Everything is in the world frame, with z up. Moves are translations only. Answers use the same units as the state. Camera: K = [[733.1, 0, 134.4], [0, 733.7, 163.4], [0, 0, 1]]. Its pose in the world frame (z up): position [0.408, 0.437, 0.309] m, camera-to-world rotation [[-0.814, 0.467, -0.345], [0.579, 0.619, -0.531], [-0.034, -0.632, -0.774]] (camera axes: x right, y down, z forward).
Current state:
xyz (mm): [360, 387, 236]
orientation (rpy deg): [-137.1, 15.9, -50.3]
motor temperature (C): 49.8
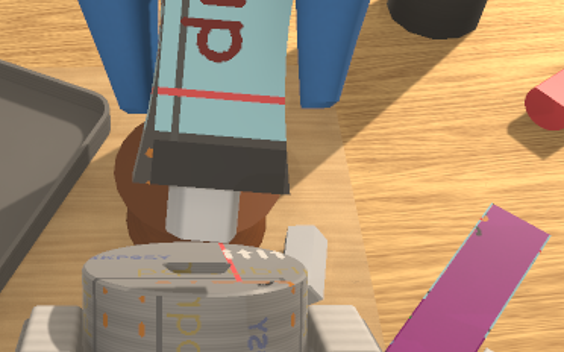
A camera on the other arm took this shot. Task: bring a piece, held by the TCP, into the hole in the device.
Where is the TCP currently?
[360, 387, 236]
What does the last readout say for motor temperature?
49.8 C
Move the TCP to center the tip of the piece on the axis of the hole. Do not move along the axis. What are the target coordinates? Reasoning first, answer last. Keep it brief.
Now at [360, 387, 236]
Move by [-6, -8, -10]
x: 360 - 6 = 354
y: 387 - 8 = 379
z: 236 - 10 = 226
Answer: [354, 379, 226]
